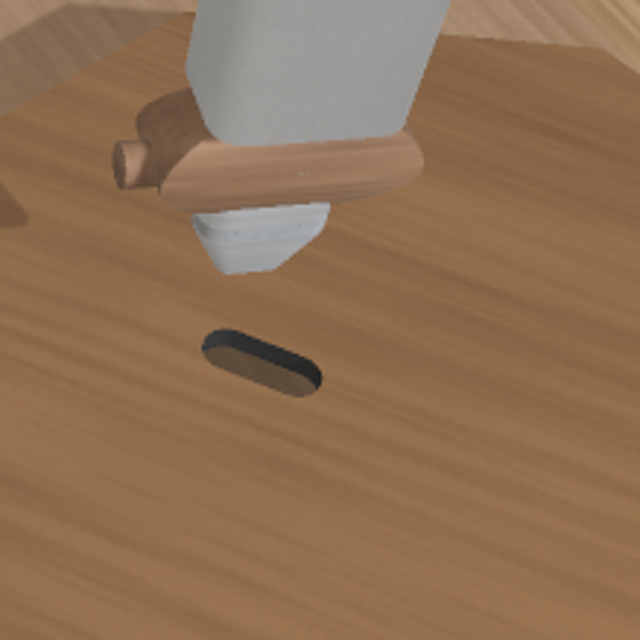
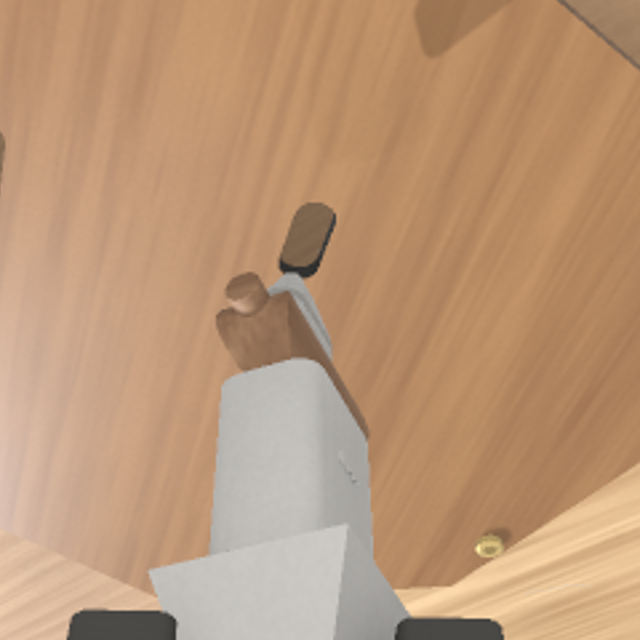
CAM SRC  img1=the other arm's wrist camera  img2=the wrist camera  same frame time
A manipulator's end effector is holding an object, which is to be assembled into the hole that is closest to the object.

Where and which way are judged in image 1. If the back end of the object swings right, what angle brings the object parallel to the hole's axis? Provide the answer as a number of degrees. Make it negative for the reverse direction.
-4
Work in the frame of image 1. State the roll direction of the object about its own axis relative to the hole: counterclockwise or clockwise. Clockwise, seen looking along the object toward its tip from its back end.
counterclockwise
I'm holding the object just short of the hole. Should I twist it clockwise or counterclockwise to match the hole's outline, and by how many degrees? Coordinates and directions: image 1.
Clockwise, 39 degrees.
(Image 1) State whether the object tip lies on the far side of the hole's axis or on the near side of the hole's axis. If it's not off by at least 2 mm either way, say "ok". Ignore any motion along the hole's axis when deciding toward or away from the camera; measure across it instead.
ok
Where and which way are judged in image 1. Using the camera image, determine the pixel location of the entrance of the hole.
(262, 362)
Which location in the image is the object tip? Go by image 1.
(246, 261)
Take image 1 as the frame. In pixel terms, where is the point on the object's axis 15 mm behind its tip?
(282, 139)
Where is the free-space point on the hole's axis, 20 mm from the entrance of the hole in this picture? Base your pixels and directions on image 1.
(294, 222)
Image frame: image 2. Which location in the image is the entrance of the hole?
(306, 241)
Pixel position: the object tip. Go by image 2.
(297, 291)
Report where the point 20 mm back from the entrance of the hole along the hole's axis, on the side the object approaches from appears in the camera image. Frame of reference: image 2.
(306, 340)
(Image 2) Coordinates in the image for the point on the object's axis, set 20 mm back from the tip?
(296, 417)
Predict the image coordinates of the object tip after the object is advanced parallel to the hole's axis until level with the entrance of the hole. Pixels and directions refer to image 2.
(298, 219)
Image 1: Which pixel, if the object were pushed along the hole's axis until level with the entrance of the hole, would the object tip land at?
(226, 365)
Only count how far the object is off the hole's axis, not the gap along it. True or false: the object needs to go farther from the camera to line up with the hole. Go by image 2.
True
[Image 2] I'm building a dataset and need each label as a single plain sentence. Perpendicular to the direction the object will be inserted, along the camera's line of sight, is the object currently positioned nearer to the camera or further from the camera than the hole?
It is positioned nearer to the camera.
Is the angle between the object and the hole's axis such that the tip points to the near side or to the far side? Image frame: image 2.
near side
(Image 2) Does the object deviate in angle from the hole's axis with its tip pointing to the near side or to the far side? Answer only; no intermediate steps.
near side
